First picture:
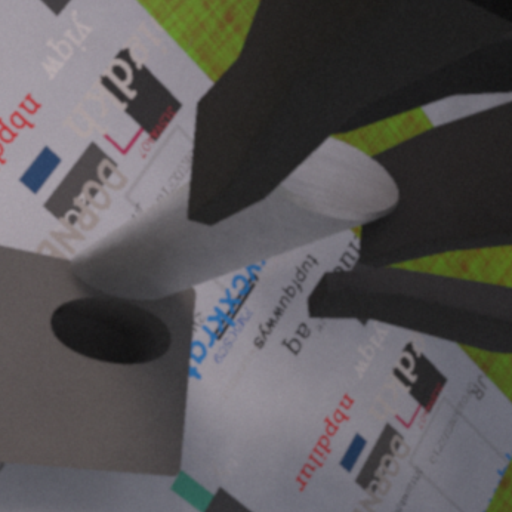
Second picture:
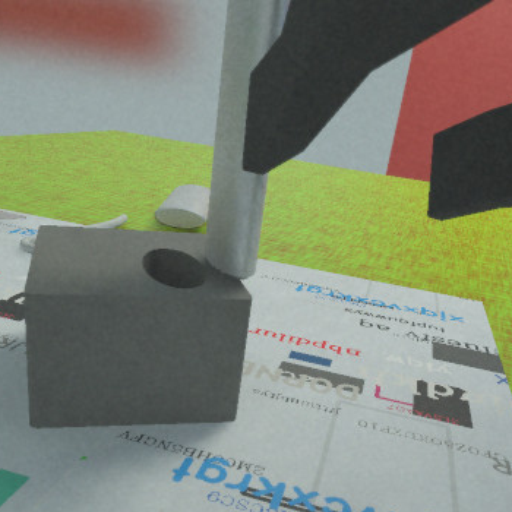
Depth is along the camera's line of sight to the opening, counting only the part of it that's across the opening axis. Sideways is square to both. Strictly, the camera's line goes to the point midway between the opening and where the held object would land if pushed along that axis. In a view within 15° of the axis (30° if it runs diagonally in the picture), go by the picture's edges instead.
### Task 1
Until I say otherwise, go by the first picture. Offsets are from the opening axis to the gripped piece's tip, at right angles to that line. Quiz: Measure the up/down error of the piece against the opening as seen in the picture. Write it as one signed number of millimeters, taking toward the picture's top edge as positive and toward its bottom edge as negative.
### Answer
+15.2 mm
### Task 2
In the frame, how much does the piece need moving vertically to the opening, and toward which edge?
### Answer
15.2 mm, toward the bottom edge
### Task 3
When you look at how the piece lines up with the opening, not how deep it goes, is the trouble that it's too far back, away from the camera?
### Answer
Yes
